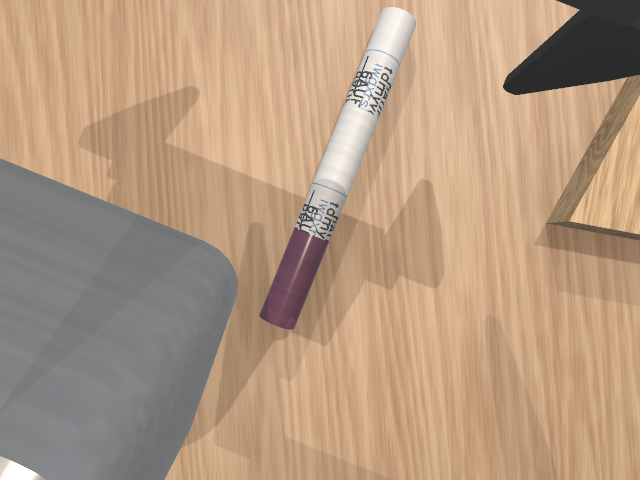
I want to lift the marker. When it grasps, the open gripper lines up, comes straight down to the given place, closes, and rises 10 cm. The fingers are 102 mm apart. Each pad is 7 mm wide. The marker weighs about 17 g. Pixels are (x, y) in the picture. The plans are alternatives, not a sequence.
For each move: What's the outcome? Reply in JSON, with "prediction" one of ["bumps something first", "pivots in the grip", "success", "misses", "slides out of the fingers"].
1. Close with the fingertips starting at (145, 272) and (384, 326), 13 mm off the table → {"prediction": "slides out of the fingers"}
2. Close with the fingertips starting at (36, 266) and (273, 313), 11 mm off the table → {"prediction": "bumps something first"}
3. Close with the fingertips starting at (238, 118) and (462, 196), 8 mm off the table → {"prediction": "success"}
